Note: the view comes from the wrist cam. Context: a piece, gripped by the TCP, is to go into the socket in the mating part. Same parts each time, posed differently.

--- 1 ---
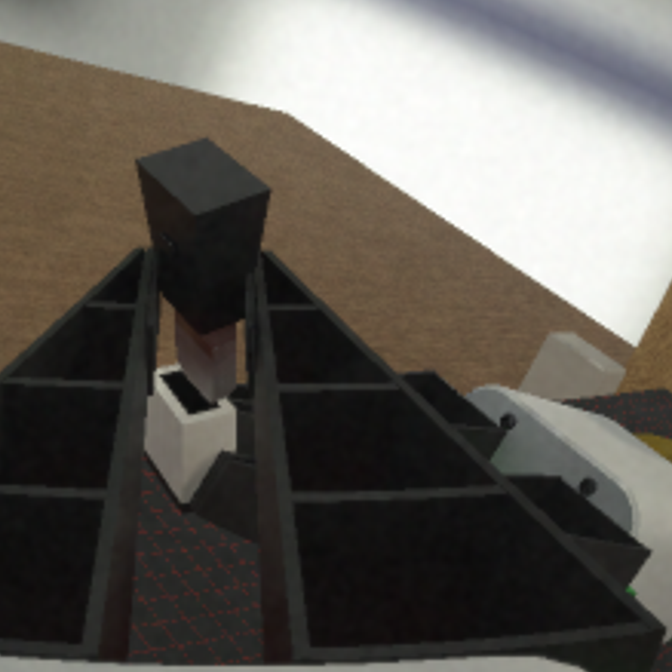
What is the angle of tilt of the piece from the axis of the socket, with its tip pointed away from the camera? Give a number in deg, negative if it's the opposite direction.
8.2
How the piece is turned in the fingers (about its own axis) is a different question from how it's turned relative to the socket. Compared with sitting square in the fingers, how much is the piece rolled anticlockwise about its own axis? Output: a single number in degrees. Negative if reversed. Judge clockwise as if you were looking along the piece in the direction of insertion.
31.5
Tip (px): (205, 385)
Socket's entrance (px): (189, 390)
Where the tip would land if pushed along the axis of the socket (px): (205, 413)

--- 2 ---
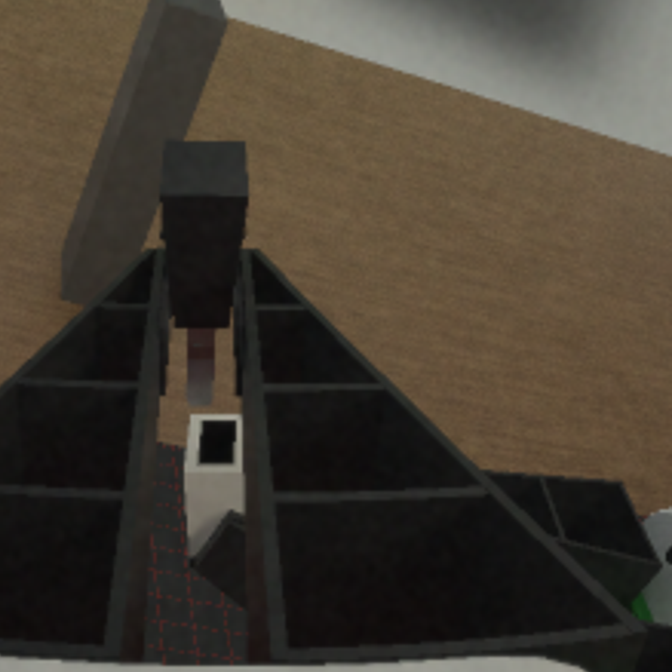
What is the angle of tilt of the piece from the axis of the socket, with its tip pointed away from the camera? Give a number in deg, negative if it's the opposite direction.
7.7
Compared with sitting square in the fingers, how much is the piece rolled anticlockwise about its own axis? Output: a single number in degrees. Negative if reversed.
0.1
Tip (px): (199, 390)
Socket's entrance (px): (217, 442)
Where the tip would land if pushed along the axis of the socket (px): (202, 433)

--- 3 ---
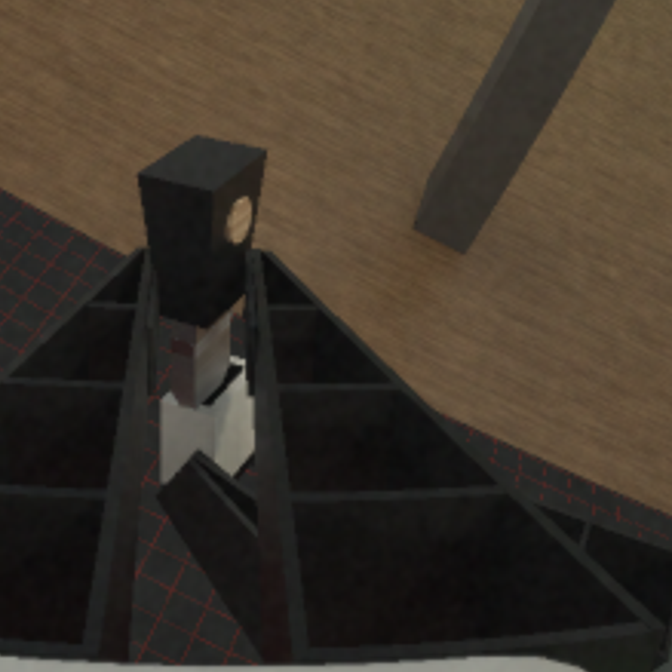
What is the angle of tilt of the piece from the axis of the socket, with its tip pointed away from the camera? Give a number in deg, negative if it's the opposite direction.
0.0
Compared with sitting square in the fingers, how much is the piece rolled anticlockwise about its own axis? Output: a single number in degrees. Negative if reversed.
-27.9
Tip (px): (200, 393)
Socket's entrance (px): (212, 381)
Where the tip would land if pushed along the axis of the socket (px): (200, 395)

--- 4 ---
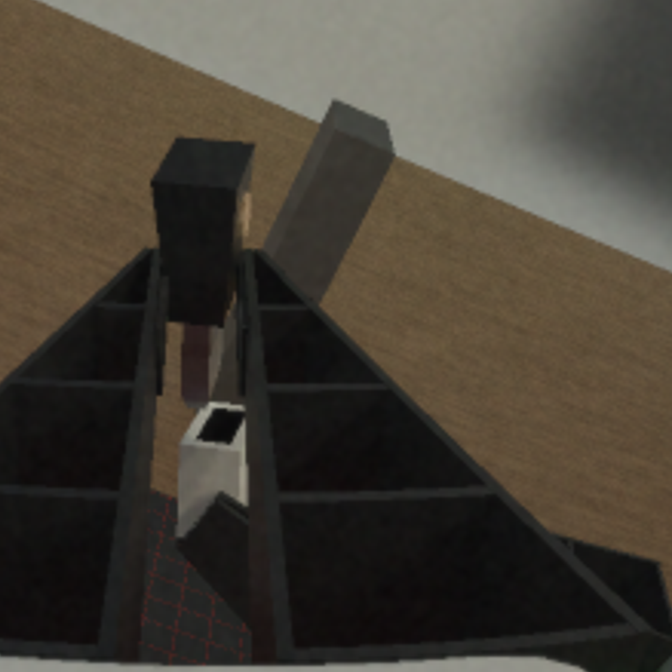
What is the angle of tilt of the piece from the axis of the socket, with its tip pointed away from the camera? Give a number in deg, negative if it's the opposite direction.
11.2
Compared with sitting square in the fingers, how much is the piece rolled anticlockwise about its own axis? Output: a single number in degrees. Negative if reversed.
-10.4
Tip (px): (201, 393)
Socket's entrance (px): (222, 425)
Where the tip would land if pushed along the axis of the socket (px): (200, 426)

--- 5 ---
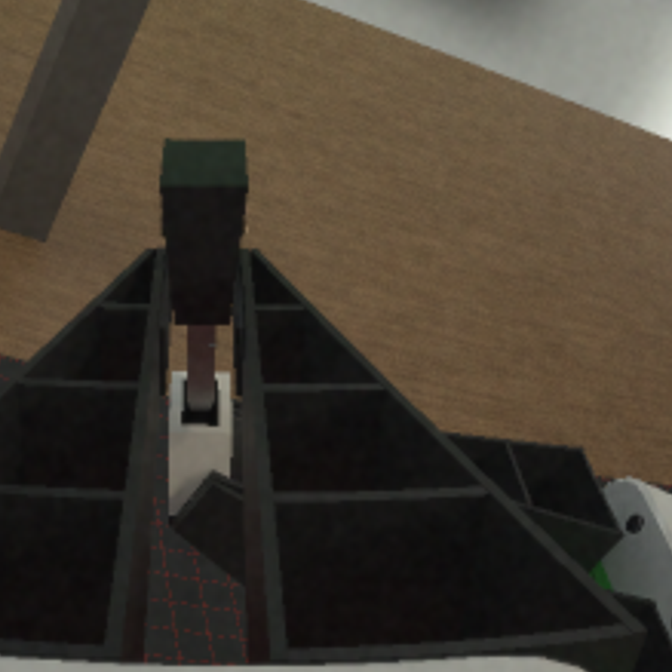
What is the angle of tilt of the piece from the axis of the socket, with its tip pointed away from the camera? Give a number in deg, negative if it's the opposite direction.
0.0
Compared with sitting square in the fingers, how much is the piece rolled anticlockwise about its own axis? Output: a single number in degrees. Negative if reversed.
0.0
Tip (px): (200, 393)
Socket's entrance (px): (200, 401)
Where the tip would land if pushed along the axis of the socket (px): (200, 401)
